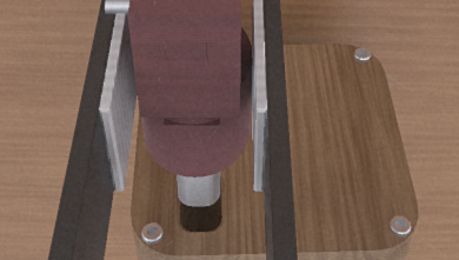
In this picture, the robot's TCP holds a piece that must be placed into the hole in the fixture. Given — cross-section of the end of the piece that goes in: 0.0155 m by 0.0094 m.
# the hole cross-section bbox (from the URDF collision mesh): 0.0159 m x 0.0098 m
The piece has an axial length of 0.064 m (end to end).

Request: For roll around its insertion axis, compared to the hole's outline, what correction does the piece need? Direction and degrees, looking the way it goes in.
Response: Counterclockwise 2°

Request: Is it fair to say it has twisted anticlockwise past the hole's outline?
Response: No
